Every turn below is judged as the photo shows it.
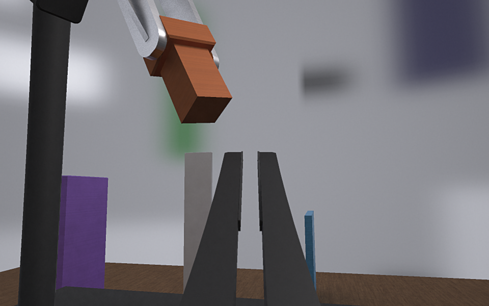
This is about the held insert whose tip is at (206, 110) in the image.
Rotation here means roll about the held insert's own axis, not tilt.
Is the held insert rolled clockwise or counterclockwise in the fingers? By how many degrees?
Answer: 16.4° counterclockwise
